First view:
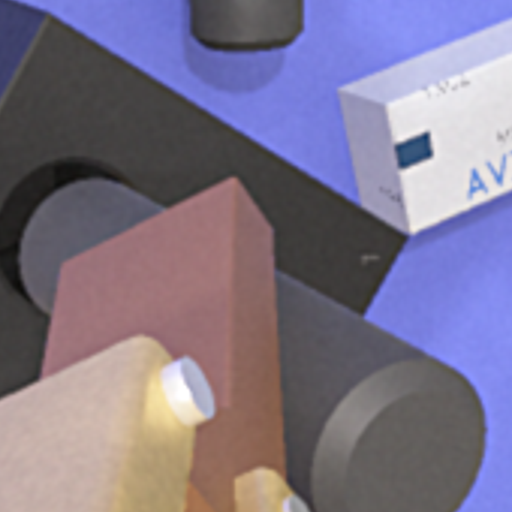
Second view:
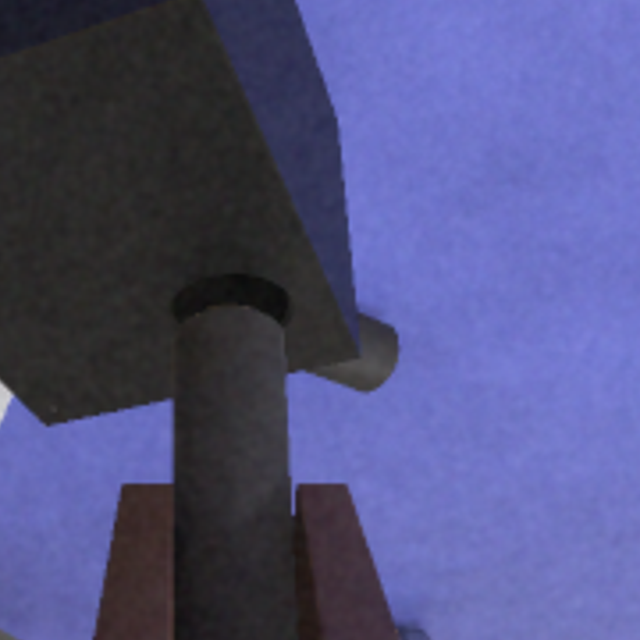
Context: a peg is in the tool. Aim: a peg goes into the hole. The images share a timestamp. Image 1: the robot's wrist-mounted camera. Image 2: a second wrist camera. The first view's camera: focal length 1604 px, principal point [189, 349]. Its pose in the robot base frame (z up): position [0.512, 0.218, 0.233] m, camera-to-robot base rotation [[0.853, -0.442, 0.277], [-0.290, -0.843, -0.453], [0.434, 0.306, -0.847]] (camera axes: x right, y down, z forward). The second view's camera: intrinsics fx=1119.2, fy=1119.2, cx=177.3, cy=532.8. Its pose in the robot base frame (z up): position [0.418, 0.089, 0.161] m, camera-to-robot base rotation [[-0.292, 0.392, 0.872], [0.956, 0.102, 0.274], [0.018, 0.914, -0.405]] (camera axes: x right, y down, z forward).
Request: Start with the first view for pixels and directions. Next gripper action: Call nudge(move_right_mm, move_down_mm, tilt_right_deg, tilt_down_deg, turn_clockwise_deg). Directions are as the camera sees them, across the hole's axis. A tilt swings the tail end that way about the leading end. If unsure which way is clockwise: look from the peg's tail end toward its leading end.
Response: nudge(-0.2, -0.3, -1, -1, 0)
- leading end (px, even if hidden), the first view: [83, 247]
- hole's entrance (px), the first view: [71, 238]
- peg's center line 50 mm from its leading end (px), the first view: [288, 383]
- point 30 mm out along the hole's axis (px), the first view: [175, 307]
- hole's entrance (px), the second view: [230, 312]
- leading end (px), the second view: [228, 329]
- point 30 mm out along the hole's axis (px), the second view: [237, 477]
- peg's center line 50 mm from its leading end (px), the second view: [234, 622]
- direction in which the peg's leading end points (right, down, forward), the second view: [0.00, -0.92, 0.40]
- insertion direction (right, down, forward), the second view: [-0.02, -0.91, 0.41]
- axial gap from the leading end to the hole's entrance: 3.2 mm
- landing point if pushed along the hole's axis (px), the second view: [227, 312]
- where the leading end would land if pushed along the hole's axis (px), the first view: [73, 241]
